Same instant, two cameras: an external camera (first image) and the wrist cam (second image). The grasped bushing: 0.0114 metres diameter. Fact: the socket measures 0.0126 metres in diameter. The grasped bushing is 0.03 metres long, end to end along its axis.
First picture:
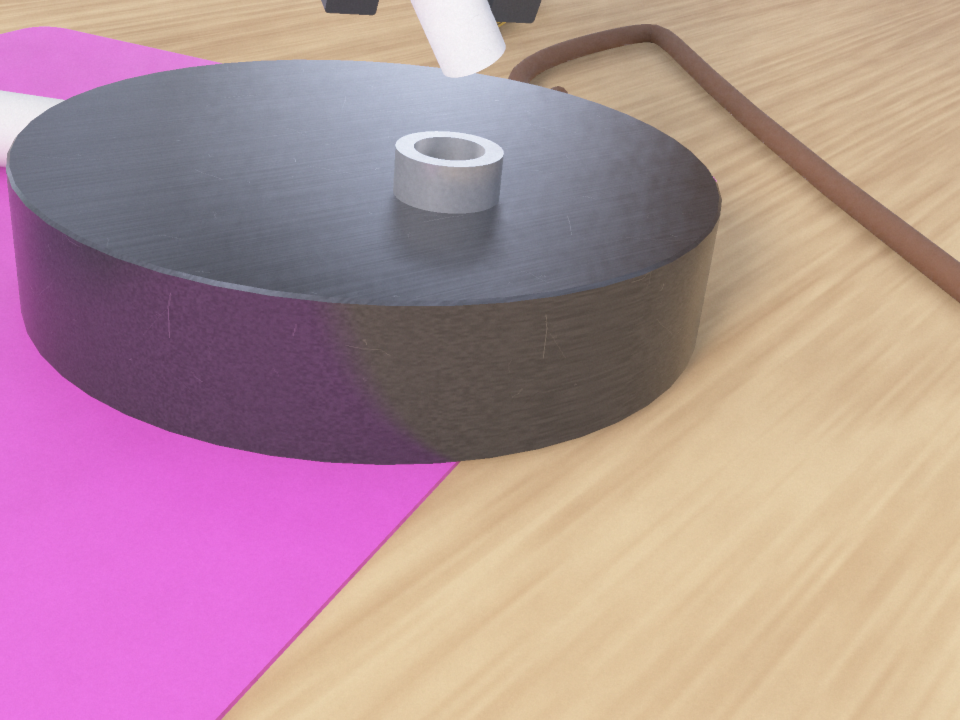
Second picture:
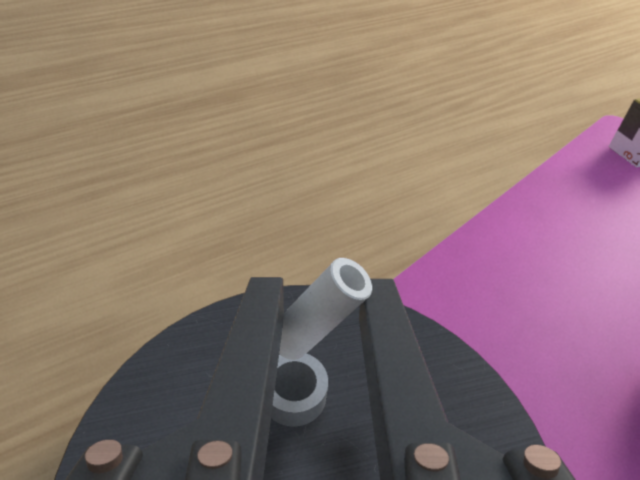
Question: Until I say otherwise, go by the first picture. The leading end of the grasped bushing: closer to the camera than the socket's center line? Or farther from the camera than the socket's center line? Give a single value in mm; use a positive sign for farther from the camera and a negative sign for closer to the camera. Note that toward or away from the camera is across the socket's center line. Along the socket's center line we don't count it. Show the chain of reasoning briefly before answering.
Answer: The first picture: tip at [473, 58], socket at [449, 148]
The second picture: tip at [288, 339], socket at [294, 380]
Let g be the gap along the axis, d the offset away from the first picture's camera, and s the offset to the right in the first picture
s ≈ 2.9 mm
In the first picture it looks 15.1 mm out along the axis: 0.95 g + 0.31 d = 15.1
In the second picture it looks 10.3 mm out along the axis: 0.49 g - 0.81 d + 0.32 s = 10.3
Solving: g = 16.4 mm, d = -1.6 mm
=> -1.6

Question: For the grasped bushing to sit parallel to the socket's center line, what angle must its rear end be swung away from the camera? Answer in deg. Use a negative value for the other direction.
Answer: 11

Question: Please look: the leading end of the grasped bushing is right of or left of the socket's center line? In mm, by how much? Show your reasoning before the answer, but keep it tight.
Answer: Tip at [473, 58], socket at [449, 148]
Gap along the axis ≈ 16.4 mm
Pushed straight in, it lands at [466, 152]
Its miss has a component of 16.6 px right
Scale that way ≈ 5.74 px/mm
Offset = 16.6 / 5.74 = 2.9 mm
=> right, 2.9 mm

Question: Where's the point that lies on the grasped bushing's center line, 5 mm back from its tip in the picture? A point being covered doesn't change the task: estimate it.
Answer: [462, 32]

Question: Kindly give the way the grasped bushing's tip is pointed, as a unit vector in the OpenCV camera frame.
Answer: [0.37, 0.72, 0.58]

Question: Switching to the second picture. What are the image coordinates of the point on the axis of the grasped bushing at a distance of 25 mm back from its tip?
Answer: [340, 288]

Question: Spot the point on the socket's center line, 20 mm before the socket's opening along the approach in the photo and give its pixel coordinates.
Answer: [296, 340]

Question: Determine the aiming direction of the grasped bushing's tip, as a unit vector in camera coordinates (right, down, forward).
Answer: [-0.53, 0.59, 0.61]

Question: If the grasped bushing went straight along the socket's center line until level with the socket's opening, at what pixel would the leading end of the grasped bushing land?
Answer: [287, 372]

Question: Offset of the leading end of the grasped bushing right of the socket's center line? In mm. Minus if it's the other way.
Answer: -2.1
